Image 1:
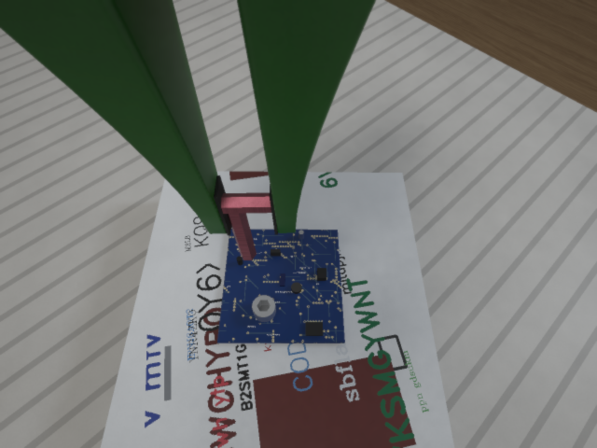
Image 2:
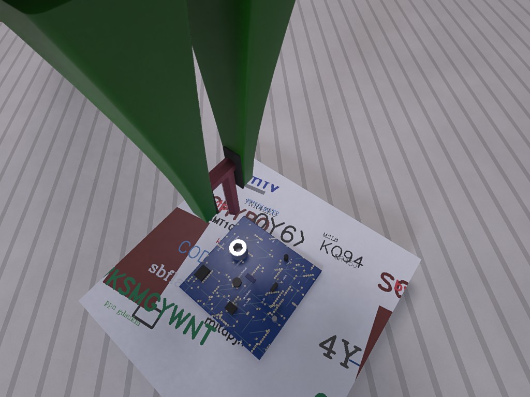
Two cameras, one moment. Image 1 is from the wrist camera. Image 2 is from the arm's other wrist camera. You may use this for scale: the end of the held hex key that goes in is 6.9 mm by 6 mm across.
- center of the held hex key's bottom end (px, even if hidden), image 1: (248, 254)
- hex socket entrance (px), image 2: (237, 247)
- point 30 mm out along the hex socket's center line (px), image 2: (231, 229)
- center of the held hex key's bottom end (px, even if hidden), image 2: (233, 210)
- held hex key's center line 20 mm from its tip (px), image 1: (241, 229)
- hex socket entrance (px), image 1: (263, 305)
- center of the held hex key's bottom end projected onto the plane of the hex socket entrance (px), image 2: (244, 247)
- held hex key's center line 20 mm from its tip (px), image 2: (229, 189)
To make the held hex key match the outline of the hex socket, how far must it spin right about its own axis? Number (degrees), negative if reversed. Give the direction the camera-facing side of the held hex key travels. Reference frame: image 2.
0
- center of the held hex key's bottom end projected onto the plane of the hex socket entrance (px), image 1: (258, 299)
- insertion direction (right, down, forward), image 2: [0.05, 0.52, 0.86]
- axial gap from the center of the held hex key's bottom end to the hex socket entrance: 53.9 mm
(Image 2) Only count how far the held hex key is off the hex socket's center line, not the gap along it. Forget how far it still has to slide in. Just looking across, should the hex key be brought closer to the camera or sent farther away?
farther away
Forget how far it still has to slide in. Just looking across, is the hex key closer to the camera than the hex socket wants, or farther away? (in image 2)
closer
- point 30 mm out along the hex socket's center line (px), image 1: (259, 284)
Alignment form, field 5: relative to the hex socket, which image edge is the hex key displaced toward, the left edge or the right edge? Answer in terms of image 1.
Left edge
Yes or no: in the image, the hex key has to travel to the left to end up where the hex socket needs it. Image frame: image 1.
No
